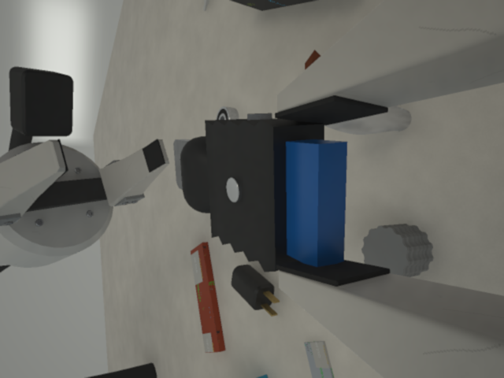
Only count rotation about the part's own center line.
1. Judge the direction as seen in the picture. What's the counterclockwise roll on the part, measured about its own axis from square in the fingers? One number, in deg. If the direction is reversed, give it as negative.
7.8
